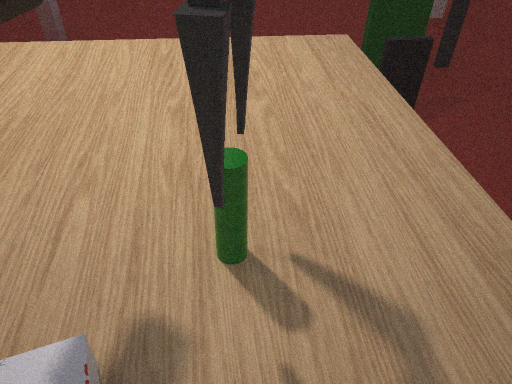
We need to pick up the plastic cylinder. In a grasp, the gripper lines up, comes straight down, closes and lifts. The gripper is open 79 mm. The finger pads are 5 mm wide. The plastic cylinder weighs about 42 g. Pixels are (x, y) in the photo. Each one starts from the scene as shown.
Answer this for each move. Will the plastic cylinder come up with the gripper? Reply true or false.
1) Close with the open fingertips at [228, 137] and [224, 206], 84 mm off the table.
true
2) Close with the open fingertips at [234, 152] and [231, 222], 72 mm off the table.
true
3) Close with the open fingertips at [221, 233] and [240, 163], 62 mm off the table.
true
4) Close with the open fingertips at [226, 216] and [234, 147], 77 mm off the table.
true
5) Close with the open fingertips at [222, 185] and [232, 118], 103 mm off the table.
false
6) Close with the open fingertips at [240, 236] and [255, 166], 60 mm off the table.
false
